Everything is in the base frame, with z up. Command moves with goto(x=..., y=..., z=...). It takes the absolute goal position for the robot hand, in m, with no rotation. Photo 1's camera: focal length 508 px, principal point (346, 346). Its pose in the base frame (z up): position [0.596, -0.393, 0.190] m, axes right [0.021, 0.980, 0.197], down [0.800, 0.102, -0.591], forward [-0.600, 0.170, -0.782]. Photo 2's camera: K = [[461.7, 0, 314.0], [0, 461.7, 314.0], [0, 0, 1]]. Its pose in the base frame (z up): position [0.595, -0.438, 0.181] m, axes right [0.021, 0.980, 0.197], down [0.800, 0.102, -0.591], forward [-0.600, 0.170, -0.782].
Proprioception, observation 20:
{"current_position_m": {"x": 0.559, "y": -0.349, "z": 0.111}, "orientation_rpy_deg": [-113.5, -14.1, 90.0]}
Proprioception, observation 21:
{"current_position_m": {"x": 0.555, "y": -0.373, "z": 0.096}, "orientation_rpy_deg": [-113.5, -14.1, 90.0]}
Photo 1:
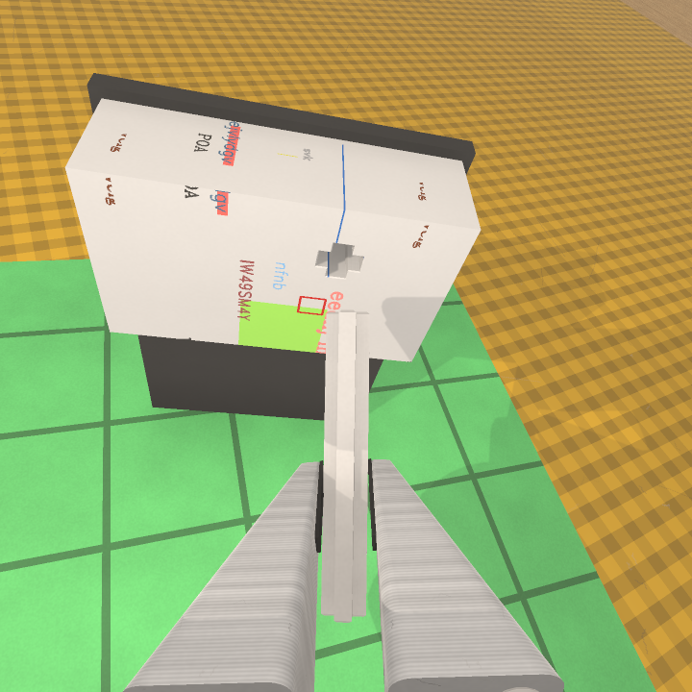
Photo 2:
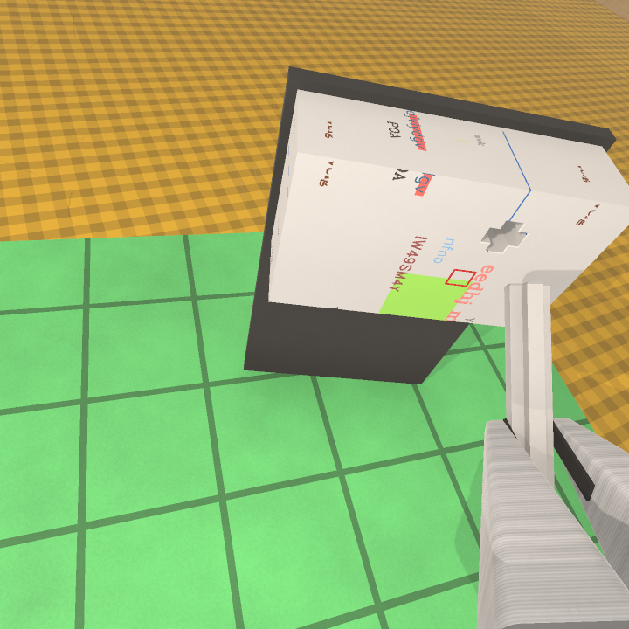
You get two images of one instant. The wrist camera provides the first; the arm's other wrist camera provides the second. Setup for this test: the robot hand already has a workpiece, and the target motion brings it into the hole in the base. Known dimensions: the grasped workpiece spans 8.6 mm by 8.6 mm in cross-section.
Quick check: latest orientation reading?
[-113.5, -14.1, 90.0]

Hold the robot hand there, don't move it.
goto(x=0.555, y=-0.373, z=0.096)
